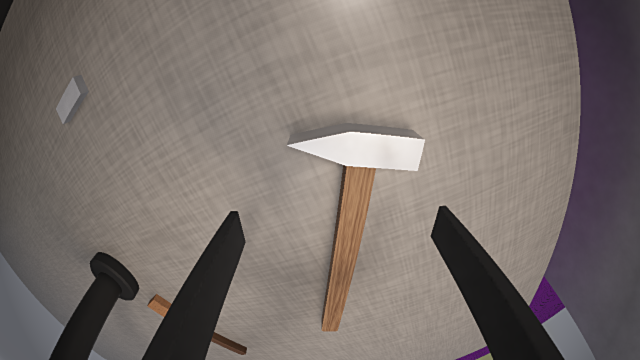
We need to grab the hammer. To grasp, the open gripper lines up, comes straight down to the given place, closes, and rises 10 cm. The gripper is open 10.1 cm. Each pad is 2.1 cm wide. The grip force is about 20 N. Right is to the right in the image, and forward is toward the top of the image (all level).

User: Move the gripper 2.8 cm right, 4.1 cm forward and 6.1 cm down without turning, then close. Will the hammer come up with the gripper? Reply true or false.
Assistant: false
